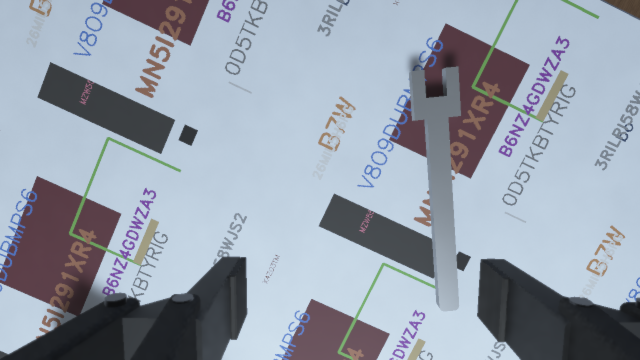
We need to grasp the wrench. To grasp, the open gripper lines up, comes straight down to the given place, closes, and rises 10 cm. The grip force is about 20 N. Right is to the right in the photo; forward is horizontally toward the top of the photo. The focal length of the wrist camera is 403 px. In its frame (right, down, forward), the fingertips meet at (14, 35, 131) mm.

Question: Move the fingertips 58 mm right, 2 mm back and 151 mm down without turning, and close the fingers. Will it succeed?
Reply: Yes
